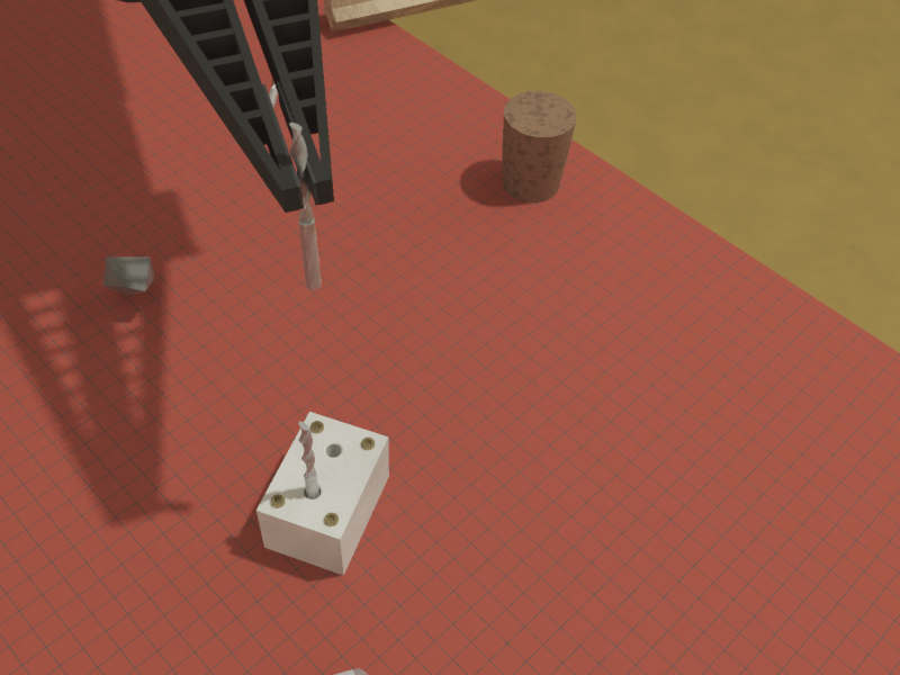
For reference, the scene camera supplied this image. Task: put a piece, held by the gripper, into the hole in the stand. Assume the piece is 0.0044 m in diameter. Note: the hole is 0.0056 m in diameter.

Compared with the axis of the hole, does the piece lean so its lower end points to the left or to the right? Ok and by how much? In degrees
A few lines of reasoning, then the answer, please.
Lower end at [313, 285]
50 mm back along its center line: [297, 137]
If it were straight, that would be at [300, 151]
The difference has a component of 2.0 px to the left
At about 4.04 px/mm, that's 2.0 / 4.04 = 0.5 mm
Its tail end leans asin(0.5 / 50) = 1° that way, so its lower end points to the right
Final answer: 1° right
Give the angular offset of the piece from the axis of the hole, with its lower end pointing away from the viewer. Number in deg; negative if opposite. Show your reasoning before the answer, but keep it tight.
If it were straight, the piece would be seen about 42° from end-on
It's seen about 49° from end-on
Its tail end leans 49 - 42 = 7° away from the viewer, so its lower end points toward the viewer
Final answer: -7
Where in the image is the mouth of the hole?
[333, 449]
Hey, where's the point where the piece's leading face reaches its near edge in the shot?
[314, 289]
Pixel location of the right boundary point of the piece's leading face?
[319, 285]
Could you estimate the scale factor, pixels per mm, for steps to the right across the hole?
2.9
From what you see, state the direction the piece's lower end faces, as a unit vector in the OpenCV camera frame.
[0.00, 0.71, 0.70]
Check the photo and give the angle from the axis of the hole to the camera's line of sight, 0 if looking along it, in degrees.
33
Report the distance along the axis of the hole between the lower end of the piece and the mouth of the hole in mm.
85.7 mm
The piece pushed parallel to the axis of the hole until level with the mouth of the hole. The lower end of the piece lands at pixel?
[330, 448]
